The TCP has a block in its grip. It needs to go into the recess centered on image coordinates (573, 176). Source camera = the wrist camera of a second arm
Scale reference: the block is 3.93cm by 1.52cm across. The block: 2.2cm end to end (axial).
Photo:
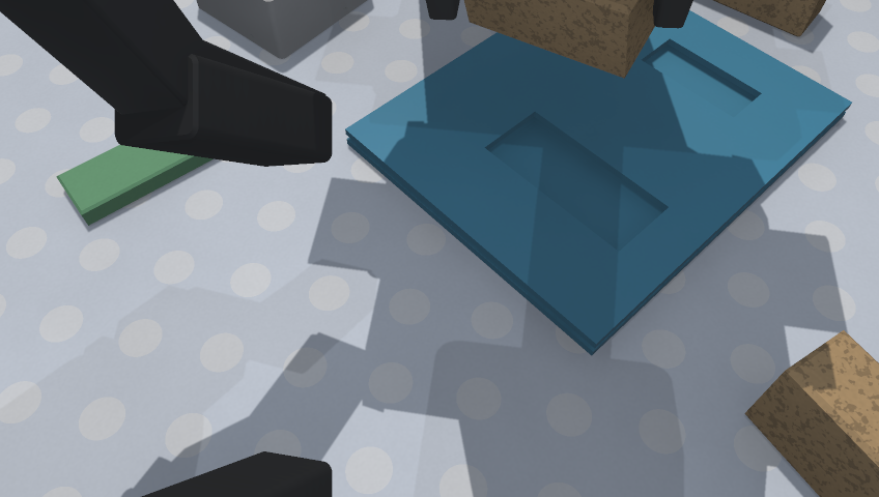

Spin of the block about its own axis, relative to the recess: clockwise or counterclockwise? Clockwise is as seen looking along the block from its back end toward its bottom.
Counterclockwise

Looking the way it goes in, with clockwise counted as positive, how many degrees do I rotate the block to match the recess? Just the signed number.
+15

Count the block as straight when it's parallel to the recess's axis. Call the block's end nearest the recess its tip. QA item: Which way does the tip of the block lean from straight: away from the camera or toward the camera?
The tip leans 14° away from the camera.

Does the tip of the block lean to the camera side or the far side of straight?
It leans to the far side, by 14°.

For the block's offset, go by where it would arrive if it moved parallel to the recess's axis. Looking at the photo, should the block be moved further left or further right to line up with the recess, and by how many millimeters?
Further right, 10.0 mm

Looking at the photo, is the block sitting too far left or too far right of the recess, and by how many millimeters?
Too far left, 10.0 mm

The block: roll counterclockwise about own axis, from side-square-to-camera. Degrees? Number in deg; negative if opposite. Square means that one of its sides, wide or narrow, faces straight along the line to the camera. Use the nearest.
-31

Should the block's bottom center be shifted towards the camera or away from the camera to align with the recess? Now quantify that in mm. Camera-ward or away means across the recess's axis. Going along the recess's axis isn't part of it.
21.3 mm towards

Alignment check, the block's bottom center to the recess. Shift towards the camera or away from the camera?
Towards

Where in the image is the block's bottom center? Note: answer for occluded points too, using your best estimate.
[559, 26]

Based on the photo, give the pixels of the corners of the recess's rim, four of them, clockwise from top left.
[484, 147], [534, 111], [668, 207], [618, 251]

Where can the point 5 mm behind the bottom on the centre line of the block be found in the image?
[558, 11]

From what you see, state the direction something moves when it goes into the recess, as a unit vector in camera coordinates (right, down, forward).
[0.00, 0.56, 0.83]

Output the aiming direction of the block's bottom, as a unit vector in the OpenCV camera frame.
[0.19, 0.37, 0.91]

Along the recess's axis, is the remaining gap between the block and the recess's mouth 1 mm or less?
No

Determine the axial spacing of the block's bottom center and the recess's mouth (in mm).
25.8

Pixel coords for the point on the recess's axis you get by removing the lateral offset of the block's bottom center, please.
[592, 97]

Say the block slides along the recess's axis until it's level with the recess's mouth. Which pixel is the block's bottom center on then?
[546, 107]
